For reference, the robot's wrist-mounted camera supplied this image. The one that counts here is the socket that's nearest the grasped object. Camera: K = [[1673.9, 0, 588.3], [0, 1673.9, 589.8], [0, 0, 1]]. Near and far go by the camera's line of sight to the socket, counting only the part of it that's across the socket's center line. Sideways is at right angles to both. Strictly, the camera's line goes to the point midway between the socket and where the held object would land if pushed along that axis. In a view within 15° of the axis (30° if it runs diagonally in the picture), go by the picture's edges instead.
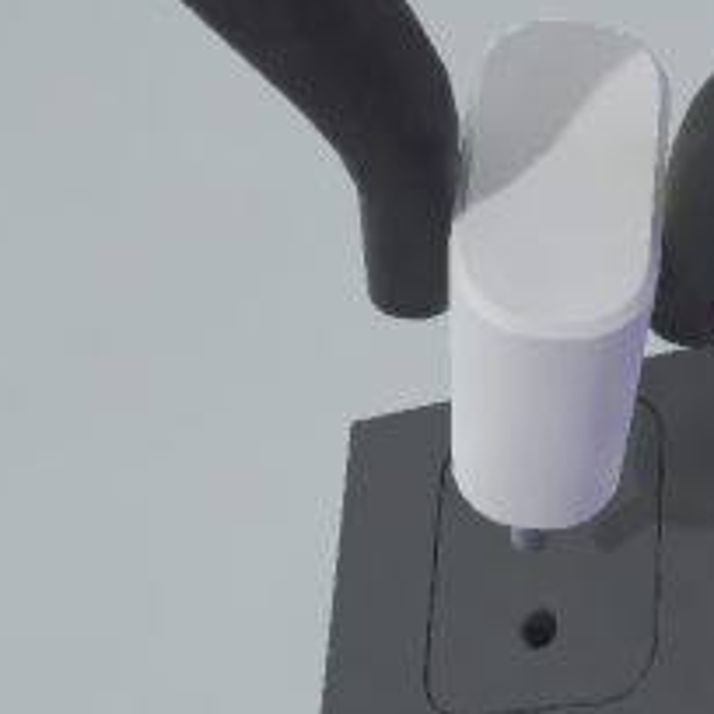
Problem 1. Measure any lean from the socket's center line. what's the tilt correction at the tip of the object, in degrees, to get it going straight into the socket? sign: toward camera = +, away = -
+24.5°
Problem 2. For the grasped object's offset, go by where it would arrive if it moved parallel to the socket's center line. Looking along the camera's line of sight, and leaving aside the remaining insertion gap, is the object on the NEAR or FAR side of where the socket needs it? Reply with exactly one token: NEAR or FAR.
NEAR
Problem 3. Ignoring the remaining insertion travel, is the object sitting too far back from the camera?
No.
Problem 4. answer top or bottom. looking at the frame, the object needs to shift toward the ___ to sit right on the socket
bottom
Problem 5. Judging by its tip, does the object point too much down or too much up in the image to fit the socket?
down
